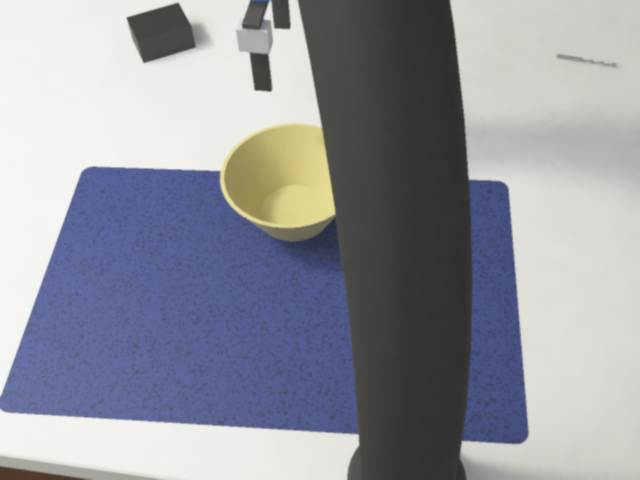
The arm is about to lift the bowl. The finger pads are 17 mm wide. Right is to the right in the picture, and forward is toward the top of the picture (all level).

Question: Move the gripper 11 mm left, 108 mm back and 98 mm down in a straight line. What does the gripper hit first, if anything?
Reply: The bowl
